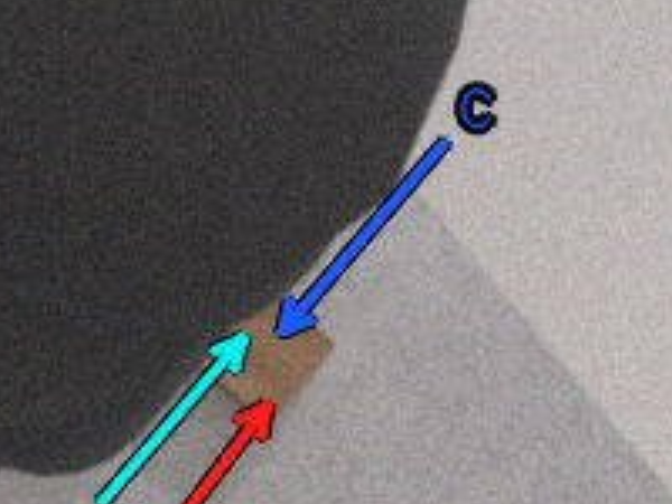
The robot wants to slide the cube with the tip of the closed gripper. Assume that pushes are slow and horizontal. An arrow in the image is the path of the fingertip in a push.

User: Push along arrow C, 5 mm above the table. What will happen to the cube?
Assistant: It slides along with almost no turn.
